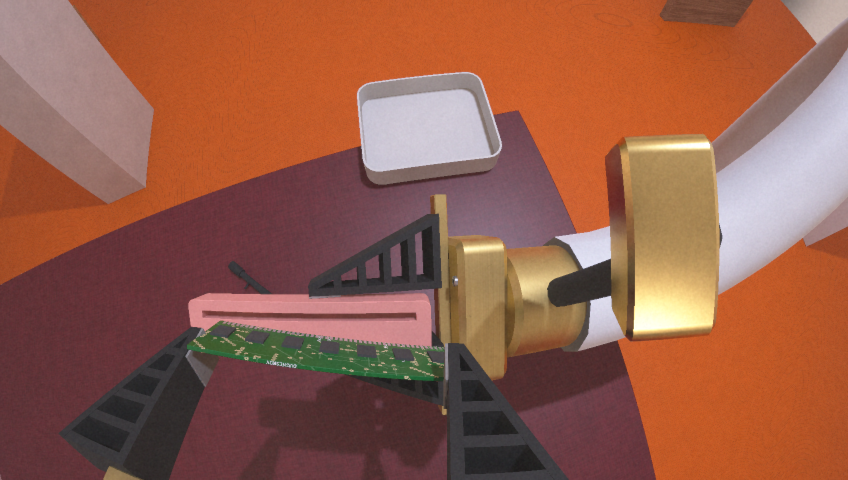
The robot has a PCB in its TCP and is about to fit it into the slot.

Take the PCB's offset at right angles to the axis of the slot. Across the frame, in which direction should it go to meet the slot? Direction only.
left
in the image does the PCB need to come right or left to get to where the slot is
left
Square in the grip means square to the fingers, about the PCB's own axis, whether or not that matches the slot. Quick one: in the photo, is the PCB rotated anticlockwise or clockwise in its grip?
It's rotated clockwise in its grip.
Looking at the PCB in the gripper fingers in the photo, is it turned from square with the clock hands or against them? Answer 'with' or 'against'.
with
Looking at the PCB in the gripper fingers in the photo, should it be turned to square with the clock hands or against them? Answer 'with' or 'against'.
against
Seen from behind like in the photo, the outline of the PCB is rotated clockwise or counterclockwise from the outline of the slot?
clockwise
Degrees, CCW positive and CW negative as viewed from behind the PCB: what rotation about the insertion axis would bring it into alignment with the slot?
9°
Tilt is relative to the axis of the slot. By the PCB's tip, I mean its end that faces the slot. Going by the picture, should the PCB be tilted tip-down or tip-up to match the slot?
tip-up
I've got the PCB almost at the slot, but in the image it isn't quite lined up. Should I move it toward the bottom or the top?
top
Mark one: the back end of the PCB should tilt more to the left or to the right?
left
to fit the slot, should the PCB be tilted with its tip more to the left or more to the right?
right
